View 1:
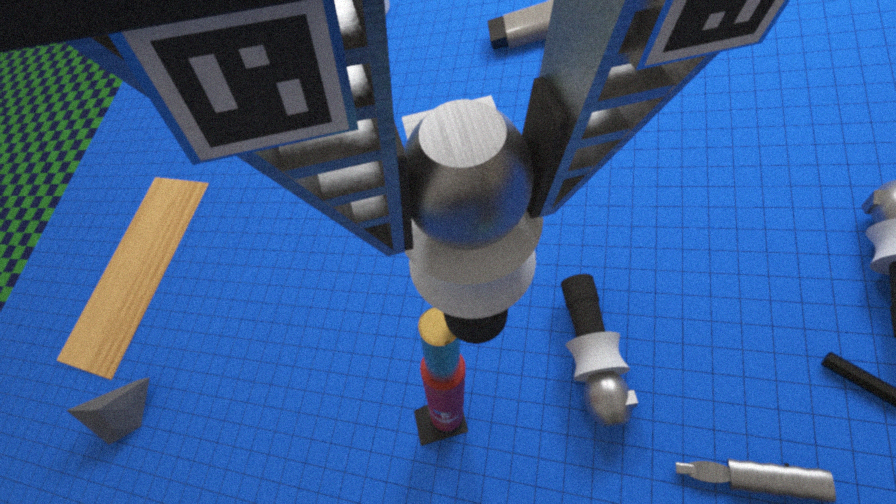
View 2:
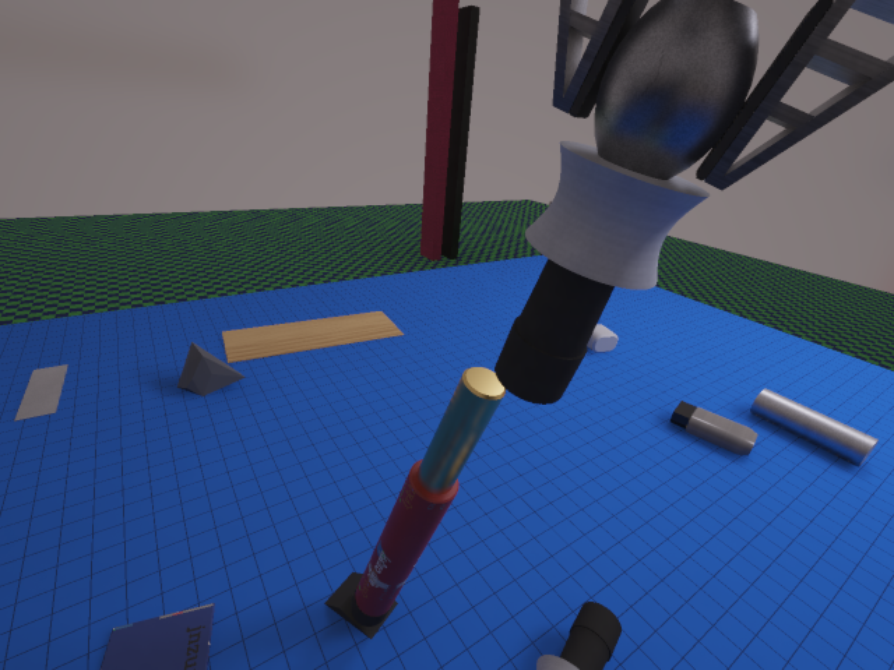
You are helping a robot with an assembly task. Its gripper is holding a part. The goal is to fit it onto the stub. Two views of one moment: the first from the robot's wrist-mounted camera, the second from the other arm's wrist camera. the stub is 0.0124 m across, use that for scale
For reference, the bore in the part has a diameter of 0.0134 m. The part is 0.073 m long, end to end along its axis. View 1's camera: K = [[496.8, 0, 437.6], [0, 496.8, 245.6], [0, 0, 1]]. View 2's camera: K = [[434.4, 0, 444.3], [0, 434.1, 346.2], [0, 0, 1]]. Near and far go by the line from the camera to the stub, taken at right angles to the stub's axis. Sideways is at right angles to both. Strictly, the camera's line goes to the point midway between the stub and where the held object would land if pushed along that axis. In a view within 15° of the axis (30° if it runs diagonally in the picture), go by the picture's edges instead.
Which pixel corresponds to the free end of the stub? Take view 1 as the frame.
[439, 324]
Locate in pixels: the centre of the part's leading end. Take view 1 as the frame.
[475, 313]
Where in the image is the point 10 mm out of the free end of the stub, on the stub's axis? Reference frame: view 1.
[438, 311]
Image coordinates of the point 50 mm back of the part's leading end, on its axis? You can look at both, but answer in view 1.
[468, 216]
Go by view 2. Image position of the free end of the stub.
[485, 380]
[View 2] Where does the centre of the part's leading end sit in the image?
[528, 379]
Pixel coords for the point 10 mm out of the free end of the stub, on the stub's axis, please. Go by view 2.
[500, 352]
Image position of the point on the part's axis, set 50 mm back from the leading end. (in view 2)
[633, 166]
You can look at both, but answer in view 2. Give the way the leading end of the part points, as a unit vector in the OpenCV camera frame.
[-0.26, 0.79, 0.56]
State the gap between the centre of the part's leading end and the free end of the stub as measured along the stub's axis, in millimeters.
9.7 mm
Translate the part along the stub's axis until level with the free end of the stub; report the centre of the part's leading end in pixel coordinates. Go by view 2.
[512, 407]
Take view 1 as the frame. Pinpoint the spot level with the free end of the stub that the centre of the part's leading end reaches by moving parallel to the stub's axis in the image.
[474, 325]
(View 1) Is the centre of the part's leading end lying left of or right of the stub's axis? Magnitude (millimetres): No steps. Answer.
right, 10.2 mm
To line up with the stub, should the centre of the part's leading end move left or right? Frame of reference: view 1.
left
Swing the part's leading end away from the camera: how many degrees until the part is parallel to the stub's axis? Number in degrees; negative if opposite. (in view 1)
-1
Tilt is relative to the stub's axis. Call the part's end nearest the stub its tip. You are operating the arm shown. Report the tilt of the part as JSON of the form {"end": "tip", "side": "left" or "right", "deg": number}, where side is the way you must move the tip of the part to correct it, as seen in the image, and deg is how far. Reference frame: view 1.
{"end": "tip", "side": "left", "deg": 3}
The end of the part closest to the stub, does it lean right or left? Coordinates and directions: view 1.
It leans right.
